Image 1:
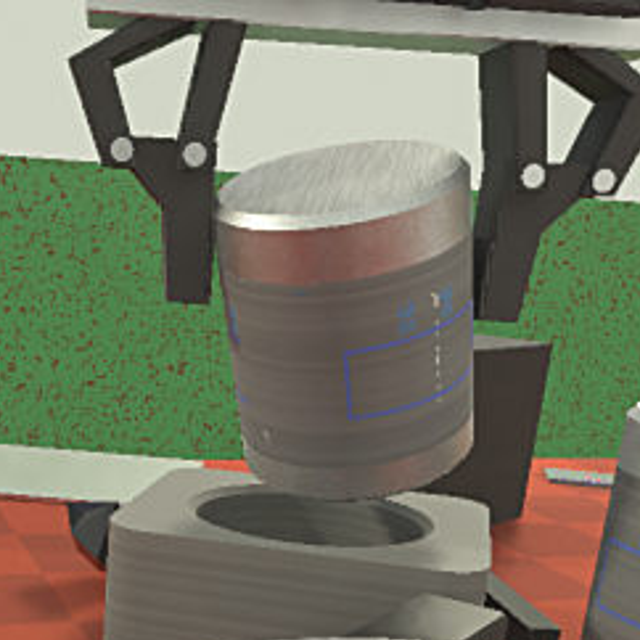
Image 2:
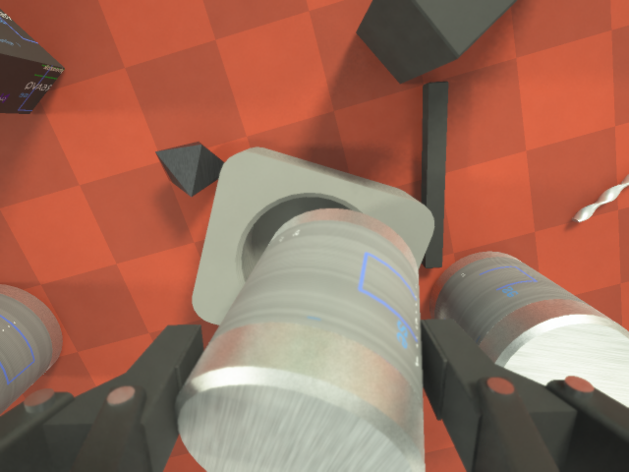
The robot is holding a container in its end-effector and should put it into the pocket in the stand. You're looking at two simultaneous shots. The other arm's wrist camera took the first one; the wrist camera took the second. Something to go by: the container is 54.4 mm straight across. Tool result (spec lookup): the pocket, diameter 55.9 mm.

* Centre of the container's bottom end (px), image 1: [357, 449]
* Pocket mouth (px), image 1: [309, 512]
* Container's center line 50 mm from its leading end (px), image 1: [341, 245]
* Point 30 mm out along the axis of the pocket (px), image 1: [323, 388]
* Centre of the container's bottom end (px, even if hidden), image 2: [339, 273]
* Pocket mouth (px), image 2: [310, 266]
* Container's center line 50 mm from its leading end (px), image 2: [306, 399]
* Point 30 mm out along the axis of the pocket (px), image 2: [310, 301]
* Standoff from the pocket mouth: 15.5 mm
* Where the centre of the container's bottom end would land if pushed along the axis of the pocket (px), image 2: [336, 257]
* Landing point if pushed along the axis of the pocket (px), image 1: [349, 511]

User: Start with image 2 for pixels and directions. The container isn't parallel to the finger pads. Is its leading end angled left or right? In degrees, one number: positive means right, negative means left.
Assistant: 14.0

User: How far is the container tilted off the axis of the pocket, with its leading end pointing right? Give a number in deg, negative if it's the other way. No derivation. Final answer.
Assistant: 15.4

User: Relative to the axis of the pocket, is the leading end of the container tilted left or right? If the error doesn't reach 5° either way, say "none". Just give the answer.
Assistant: Right

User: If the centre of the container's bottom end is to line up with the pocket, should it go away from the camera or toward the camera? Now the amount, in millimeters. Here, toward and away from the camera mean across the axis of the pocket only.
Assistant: Away, 2.4 mm

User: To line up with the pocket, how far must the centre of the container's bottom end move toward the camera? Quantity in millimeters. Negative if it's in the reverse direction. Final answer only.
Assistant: -2.4

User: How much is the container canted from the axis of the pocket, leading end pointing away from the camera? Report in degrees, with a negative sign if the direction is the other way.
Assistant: -13.6

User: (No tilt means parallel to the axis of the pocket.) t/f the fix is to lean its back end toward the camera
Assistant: true
